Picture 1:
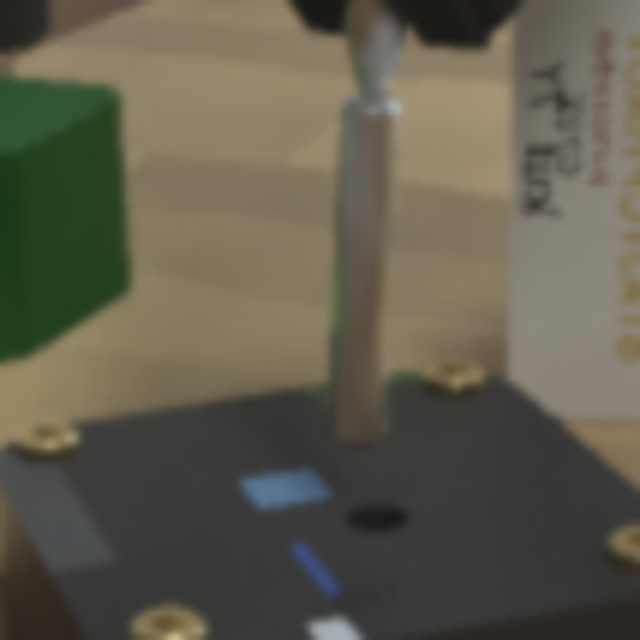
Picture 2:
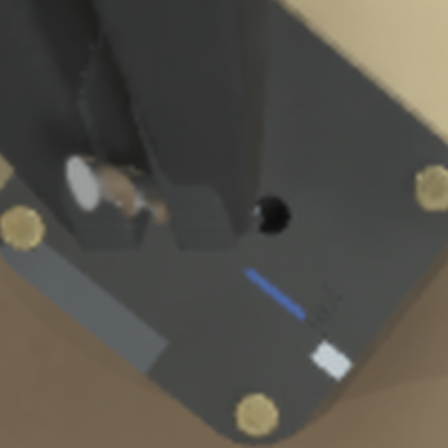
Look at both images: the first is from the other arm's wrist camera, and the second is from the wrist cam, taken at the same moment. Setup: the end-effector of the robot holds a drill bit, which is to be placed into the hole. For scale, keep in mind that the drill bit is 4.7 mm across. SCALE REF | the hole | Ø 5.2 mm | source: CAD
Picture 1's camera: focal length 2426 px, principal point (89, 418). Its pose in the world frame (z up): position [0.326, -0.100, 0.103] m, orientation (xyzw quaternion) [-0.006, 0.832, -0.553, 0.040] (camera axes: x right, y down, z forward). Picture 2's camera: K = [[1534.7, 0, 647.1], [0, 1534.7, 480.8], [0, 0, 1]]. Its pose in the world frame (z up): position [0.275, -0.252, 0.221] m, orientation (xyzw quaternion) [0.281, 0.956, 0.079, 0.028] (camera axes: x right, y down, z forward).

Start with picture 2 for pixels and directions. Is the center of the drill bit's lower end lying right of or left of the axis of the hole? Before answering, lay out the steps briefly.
Leading end at (243, 218), hole at (270, 215)
Gap along the axis ≈ 7.0 mm
Pushed straight in, it lands at (258, 218)
Its miss has a component of 12.5 px left
Scale that way ≈ 7.6 px/mm
Offset = 12.5 / 7.6 = 1.6 mm
Final answer: left
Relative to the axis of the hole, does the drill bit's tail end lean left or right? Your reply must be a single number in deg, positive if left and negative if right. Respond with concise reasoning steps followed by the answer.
Leading end at (243, 218)
50 mm back along its center line: (125, 192)
If it were straight, that would be at (101, 218)
The difference has a component of 24.7 px right
At about 10.54 px/mm, that's 24.7 / 10.54 = 2.3 mm
Its tail end leans asin(2.3 / 50) = 3° that way, so its leading end points left
Final answer: -3
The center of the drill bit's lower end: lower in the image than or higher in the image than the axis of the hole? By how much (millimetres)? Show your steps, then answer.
Leading end at (243, 218), hole at (270, 215)
Gap along the axis ≈ 7.0 mm
Pushed straight in, it lands at (258, 218)
Its miss has a component of 3.6 px down in the image
Scale that way ≈ 7.74 px/mm
Offset = 3.6 / 7.74 = 0.5 mm
Final answer: lower, 0.5 mm
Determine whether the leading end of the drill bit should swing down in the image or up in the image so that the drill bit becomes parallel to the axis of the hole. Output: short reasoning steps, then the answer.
Leading end at (243, 218)
50 mm back along its center line: (125, 192)
If it were straight, that would be at (101, 218)
The difference has a component of 25.8 px up in the image
At about 10.77 px/mm, that's 25.8 / 10.77 = 2.4 mm
Its tail end leans asin(2.4 / 50) = 3° that way, so its leading end points down in the image
Final answer: up
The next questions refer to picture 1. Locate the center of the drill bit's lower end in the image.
(354, 438)
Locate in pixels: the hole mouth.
(376, 518)
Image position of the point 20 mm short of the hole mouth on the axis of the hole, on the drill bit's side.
(372, 288)
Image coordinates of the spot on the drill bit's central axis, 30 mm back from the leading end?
(372, 75)
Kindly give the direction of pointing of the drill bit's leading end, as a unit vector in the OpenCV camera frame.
[-0.01, 0.93, 0.38]
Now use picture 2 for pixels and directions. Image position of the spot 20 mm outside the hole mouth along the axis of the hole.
(228, 214)
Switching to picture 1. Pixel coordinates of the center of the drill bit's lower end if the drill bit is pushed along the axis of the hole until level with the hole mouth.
(356, 516)
